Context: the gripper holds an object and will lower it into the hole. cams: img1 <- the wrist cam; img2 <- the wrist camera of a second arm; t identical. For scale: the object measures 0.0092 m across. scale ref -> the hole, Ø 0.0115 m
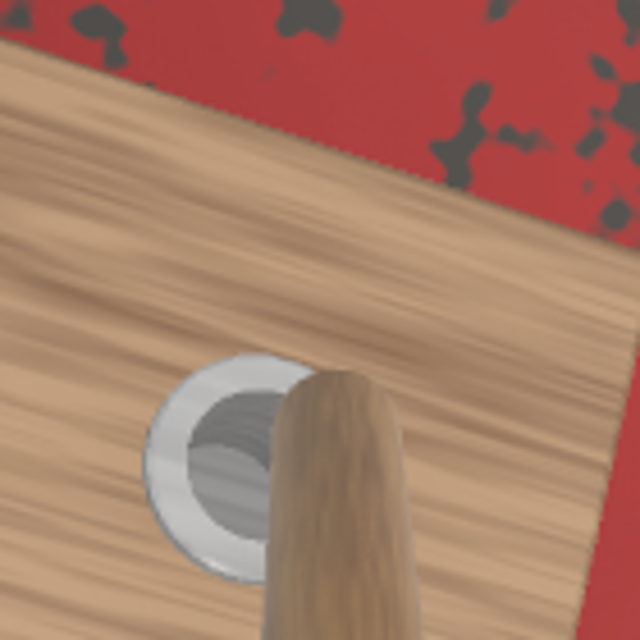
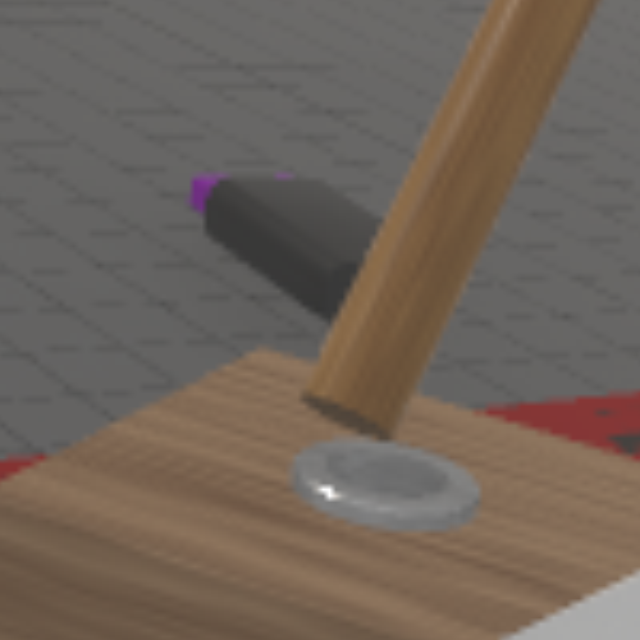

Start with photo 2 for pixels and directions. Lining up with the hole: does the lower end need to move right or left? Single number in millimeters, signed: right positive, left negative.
+4.5
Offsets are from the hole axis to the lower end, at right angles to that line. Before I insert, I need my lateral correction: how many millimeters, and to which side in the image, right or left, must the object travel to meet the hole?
4.5 mm, right
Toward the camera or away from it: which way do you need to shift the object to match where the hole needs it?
Away
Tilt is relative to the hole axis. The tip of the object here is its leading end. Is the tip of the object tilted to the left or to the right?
The tip is tilted to the left.
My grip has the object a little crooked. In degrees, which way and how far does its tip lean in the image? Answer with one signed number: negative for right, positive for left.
16°
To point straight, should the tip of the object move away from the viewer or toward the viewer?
away
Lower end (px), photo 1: (336, 431)
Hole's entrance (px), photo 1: (263, 465)
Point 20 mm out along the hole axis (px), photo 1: (331, 392)
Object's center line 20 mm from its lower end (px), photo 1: (339, 515)
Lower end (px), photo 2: (346, 417)
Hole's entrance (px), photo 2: (387, 473)
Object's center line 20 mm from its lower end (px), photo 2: (439, 223)
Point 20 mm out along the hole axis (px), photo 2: (423, 263)
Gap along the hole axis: 4.9 mm
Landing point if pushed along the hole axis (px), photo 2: (337, 468)
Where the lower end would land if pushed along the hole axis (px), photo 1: (320, 447)
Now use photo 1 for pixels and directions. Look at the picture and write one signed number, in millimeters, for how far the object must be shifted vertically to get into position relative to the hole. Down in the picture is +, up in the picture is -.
+1.6 mm
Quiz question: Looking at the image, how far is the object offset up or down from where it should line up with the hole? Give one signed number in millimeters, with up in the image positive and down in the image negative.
+1.6 mm
